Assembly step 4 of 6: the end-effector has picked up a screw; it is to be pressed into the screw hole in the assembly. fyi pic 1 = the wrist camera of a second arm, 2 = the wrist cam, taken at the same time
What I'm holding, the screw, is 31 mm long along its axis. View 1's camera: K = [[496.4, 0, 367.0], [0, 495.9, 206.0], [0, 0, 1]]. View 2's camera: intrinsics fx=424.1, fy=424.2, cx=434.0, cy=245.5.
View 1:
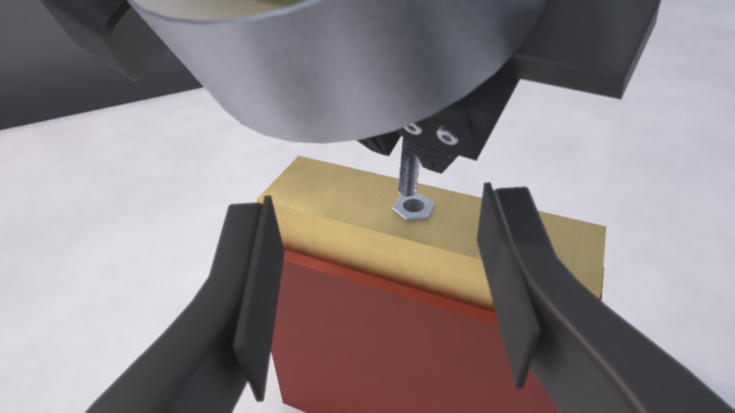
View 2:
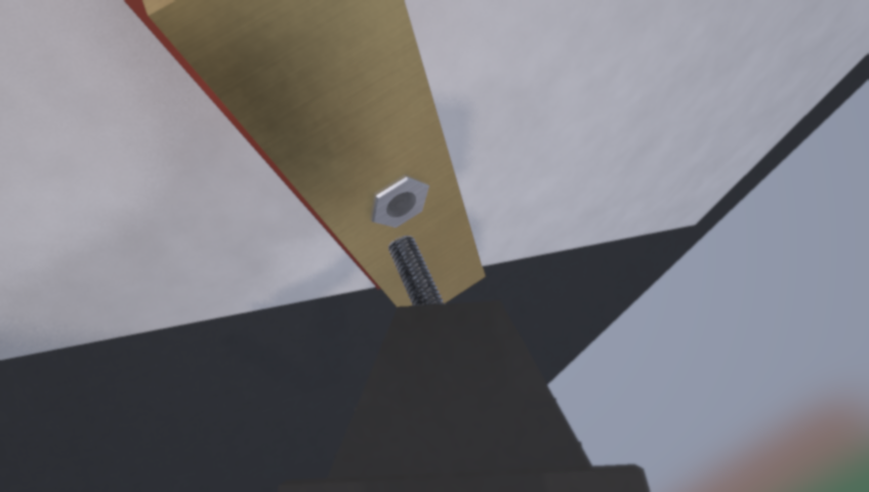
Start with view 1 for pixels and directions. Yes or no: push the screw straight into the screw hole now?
No. Swing the screw's rear end 3° left and 9° away from the camera, pivoting on its tip. Move the screw 2.4 mm right and 4.2 mm away from the camera. Then slide it straight in.

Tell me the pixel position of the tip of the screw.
x=407, y=190

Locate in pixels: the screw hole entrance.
x=413, y=205

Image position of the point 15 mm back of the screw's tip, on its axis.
x=410, y=156

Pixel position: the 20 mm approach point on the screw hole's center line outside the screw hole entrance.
x=416, y=155

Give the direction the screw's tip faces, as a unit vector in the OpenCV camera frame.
[-0.02, 0.67, 0.74]

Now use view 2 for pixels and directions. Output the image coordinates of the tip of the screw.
x=400, y=243

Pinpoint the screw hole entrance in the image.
x=401, y=204

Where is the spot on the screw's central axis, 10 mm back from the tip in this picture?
x=419, y=284

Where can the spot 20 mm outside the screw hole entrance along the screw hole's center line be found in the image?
x=447, y=271

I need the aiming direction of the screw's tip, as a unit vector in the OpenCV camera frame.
[-0.40, -0.81, 0.44]

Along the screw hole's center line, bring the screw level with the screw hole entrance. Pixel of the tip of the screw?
x=381, y=213

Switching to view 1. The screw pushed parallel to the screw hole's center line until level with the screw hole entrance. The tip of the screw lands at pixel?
x=406, y=213

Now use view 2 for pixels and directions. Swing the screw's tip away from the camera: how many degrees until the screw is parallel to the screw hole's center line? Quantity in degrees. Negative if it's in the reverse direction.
5

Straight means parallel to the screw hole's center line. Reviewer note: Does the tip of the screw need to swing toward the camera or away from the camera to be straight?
The tip needs to swing 5° away from the camera.
